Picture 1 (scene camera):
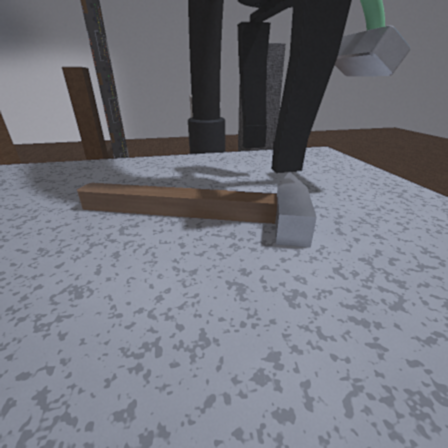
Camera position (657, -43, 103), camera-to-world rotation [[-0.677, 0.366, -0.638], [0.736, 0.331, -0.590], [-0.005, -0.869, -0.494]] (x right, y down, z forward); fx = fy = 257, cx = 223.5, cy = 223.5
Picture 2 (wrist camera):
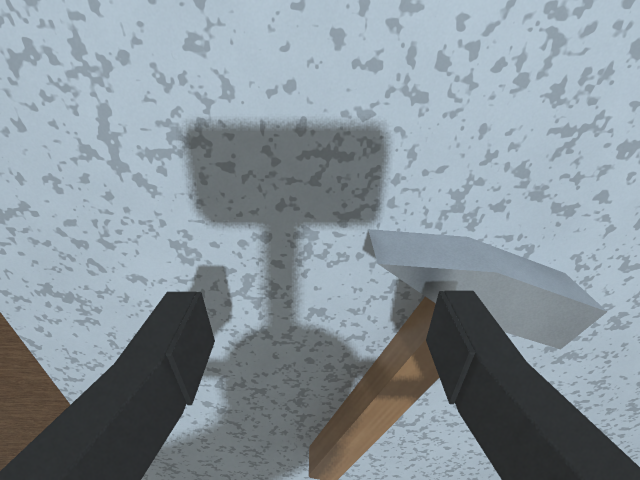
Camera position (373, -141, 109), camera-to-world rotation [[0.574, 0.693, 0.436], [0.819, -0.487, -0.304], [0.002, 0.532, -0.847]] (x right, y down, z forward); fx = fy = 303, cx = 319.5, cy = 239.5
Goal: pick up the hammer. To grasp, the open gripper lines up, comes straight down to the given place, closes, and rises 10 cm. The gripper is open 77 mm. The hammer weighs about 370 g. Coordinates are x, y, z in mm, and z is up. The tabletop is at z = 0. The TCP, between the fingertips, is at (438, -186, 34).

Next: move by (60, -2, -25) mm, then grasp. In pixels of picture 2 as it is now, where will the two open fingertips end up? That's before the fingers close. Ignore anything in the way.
(309, 350) and (461, 349)

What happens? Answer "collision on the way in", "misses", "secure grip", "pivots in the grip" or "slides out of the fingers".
secure grip
